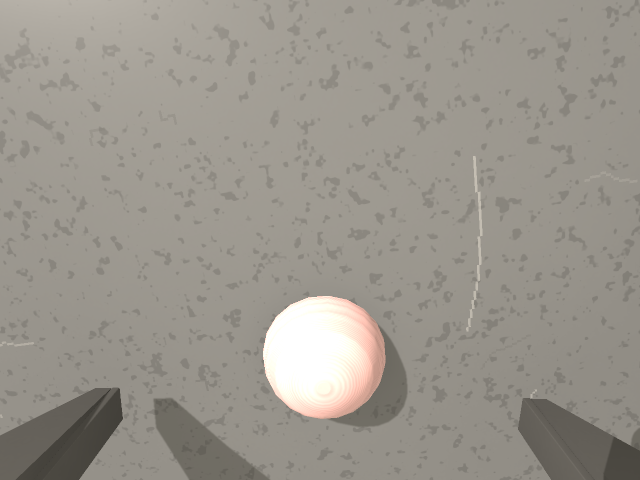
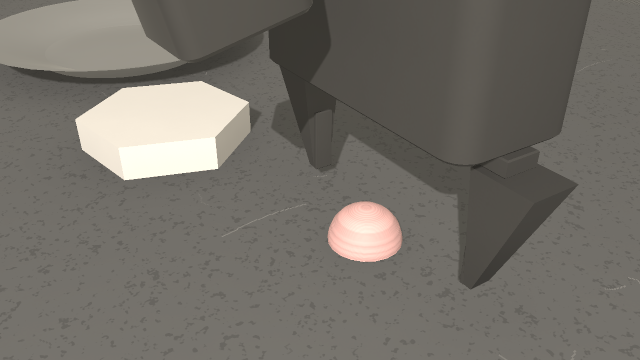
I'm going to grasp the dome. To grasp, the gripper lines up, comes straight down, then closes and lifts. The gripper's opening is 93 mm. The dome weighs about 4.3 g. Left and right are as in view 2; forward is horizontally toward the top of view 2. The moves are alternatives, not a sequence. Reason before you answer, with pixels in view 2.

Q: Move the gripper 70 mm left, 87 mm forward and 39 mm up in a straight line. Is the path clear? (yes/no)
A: Path of the gripper's tip: [385, 214] to [233, 52]
Height above the table: 9 mm to 48 mm
Nothing is in the way.
Answer: yes

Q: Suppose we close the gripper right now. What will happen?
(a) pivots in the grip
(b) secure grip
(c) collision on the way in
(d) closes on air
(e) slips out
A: Open fingertips: [323, 167] and [468, 278]
Their height above the table: 9 mm
Way in: clear.
The fingers overlap it by 6 mm from their tips.
They meet a corner or a slope.
That's too steep for friction to hold.
Answer: e
